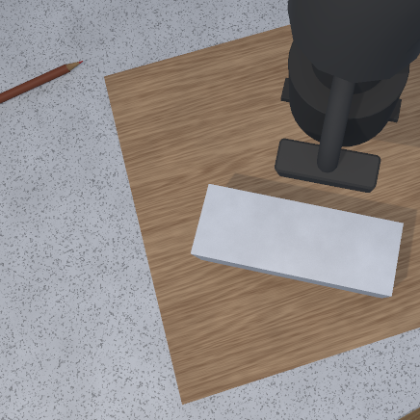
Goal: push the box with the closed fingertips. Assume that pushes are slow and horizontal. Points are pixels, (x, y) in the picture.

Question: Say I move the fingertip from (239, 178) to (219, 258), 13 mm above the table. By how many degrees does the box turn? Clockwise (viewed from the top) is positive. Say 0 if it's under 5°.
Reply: -32
